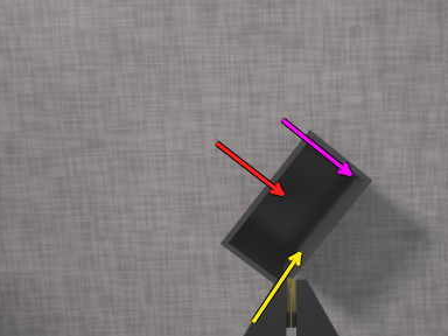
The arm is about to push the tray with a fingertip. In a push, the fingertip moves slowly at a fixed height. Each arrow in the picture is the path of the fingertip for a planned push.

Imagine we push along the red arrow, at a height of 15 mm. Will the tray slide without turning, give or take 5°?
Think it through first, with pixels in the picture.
The push goes from (217, 144) to (282, 193).
In the picture, it goes mostly right.
The center of mass is at (295, 204).
The push's line passes through the center of mass.
Pushing right, through the center of mass, slides it with almost no turn.
Answer: Yes.
